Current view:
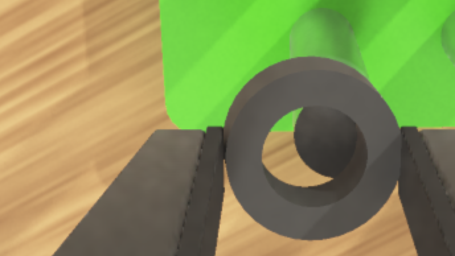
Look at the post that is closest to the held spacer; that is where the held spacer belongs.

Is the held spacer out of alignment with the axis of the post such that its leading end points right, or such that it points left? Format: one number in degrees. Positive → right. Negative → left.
-5.4

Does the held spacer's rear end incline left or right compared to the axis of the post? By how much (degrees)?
right, 5.4°

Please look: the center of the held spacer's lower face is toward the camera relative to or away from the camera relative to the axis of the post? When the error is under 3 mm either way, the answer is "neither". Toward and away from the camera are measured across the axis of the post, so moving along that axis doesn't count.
neither

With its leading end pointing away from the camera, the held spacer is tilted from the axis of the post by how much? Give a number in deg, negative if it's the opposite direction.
-1.3

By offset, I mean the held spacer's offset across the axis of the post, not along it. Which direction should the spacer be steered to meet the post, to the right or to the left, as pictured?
It should be steered to the right.

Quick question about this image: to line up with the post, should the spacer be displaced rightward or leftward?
It should be displaced rightward.
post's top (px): (339, 134)
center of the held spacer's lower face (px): (307, 138)
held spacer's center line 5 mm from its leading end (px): (312, 151)
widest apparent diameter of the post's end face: 92 px
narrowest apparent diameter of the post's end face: 88 px
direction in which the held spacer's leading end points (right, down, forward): [-0.10, -0.31, 0.95]
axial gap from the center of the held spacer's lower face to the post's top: 3.0 mm
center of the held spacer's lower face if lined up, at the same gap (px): (341, 141)
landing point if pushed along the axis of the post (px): (306, 131)
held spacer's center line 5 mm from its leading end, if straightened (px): (308, 151)
